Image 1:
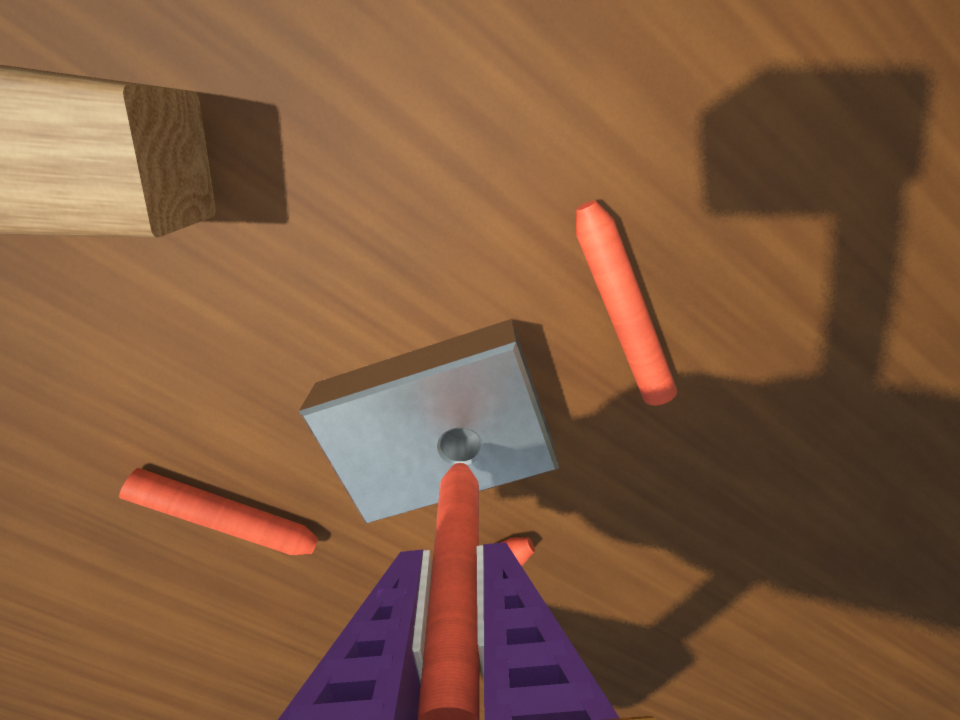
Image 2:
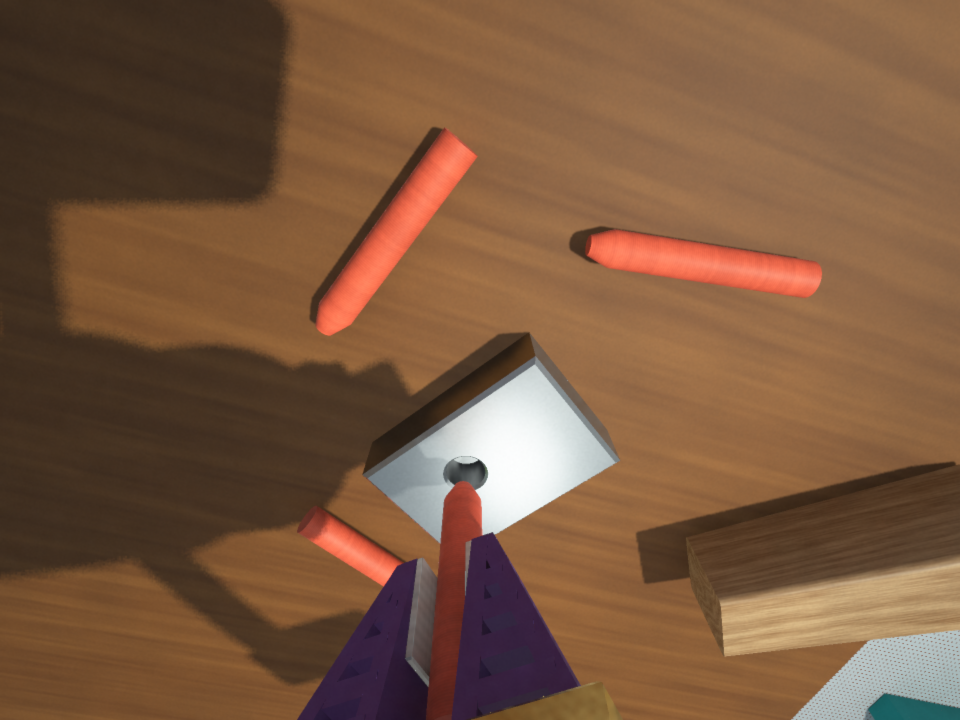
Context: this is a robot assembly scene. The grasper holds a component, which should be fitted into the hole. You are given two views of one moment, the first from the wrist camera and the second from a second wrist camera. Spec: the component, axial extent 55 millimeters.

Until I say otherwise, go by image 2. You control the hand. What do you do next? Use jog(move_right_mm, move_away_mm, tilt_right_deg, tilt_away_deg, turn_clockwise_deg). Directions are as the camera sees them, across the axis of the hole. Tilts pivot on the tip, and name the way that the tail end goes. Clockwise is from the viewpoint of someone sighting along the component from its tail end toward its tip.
jog(0.6, 1.4, 0, 2, 0)
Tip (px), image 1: [460, 470]
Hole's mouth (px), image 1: [460, 447]
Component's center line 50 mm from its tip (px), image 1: [450, 687]
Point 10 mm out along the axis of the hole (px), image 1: [459, 472]
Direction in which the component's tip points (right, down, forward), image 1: [-0.02, -0.46, 0.89]
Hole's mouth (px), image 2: [465, 474]
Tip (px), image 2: [463, 488]
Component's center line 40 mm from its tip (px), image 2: [458, 638]
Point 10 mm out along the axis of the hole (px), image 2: [465, 500]
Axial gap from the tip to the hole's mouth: 7.4 mm
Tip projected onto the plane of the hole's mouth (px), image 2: [463, 469]
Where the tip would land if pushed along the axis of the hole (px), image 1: [460, 451]
